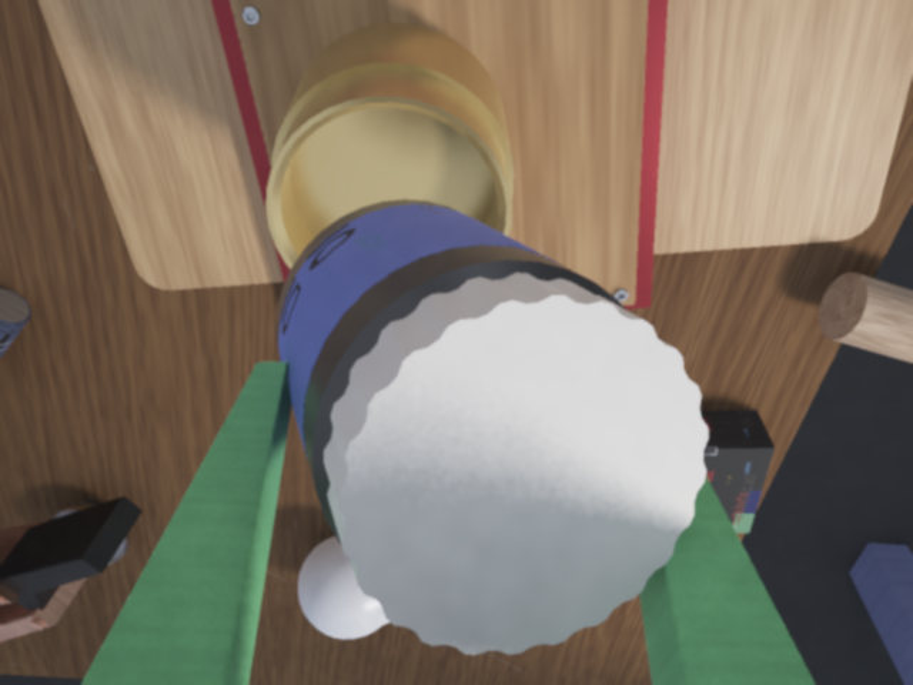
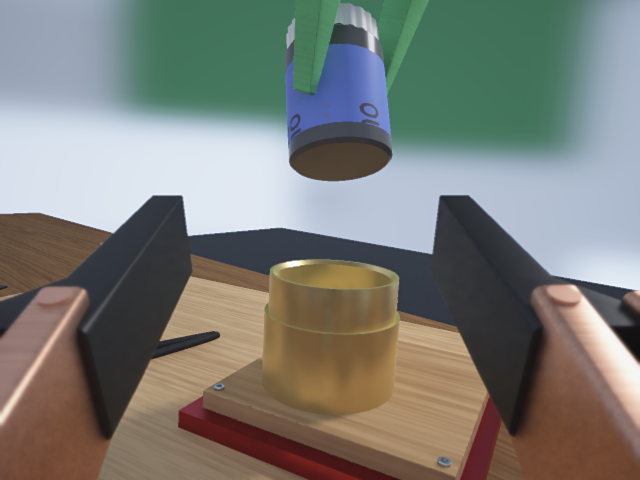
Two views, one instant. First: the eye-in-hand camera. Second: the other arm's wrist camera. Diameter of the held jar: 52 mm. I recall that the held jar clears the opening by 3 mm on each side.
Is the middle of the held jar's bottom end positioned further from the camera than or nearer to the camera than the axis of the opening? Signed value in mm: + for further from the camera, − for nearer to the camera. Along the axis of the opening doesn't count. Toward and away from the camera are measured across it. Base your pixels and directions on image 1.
-4.0
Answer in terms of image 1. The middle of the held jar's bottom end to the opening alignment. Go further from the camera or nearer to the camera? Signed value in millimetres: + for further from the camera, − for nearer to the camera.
4.0
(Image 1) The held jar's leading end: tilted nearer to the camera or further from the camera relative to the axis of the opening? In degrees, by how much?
further, 20 degrees
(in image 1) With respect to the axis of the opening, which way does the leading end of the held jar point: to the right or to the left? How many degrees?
left, 13 degrees
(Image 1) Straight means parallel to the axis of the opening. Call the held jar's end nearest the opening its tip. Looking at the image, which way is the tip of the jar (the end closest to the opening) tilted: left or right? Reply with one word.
left
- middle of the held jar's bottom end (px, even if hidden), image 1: (401, 323)
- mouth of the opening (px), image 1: (389, 216)
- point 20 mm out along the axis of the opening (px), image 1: (385, 254)
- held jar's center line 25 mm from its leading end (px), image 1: (432, 361)
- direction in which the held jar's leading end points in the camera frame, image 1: [-0.29, -0.30, 0.91]
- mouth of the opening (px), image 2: (334, 272)
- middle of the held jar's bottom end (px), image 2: (340, 163)
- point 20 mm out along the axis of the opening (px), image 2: (336, 233)
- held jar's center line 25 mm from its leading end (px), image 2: (337, 118)
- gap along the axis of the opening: 54.4 mm
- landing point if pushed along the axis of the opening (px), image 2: (334, 269)
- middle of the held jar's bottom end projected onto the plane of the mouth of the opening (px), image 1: (410, 205)
